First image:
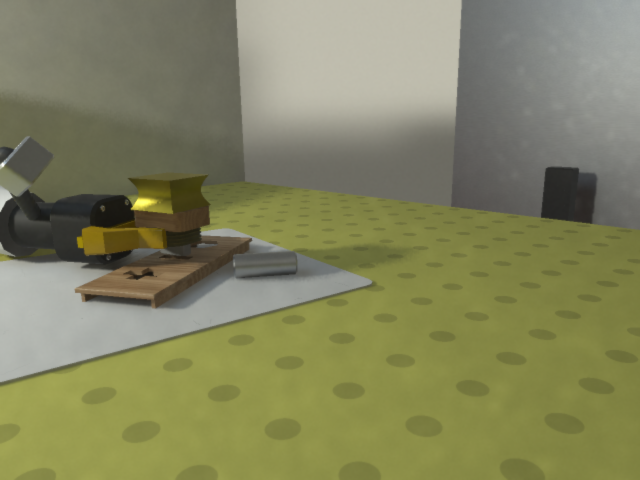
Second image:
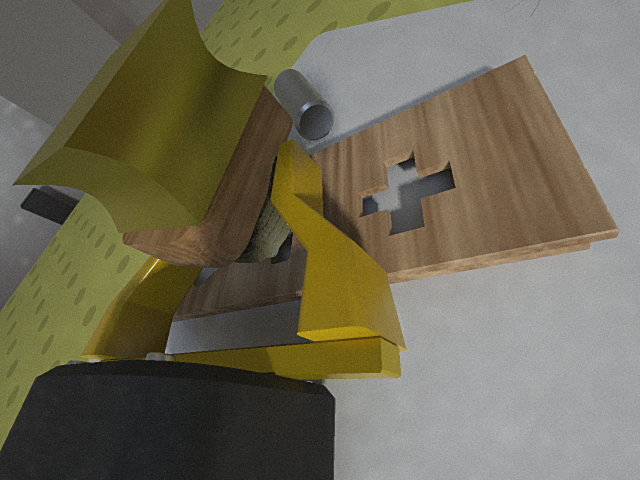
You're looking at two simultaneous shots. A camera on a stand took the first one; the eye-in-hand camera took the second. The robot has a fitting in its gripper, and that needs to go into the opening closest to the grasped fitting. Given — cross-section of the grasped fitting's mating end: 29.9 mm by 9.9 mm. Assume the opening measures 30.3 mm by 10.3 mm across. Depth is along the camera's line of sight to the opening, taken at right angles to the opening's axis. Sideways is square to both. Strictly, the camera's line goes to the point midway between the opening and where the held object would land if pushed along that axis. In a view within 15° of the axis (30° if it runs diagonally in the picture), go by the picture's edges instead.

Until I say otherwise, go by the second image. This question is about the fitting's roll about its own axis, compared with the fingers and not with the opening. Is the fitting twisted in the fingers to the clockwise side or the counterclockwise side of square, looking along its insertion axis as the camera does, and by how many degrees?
the clockwise side, 14 degrees
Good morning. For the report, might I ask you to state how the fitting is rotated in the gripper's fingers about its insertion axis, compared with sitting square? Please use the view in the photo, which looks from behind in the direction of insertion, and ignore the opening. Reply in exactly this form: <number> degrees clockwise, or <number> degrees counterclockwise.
14 degrees clockwise
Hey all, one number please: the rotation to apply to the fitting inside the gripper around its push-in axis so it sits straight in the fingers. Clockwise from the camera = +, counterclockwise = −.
-14°
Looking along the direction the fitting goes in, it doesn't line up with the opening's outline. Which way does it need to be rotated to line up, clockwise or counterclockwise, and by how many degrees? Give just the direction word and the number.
counterclockwise 14
